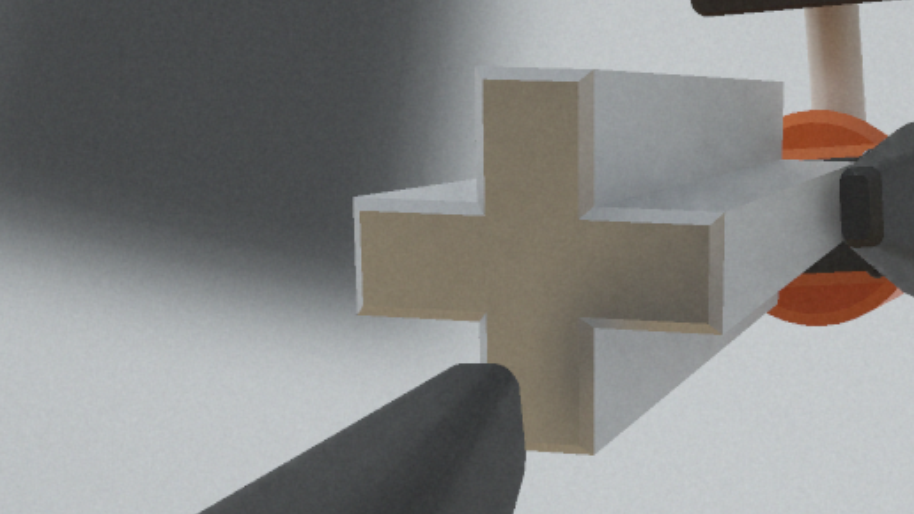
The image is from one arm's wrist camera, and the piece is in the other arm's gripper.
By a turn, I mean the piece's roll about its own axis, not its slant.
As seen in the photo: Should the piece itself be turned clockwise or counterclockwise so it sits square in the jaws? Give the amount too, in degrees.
5° counterclockwise
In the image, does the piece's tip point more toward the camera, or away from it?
toward
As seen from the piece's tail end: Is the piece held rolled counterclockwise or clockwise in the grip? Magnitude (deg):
5° counterclockwise
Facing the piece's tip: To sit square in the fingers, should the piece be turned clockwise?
no
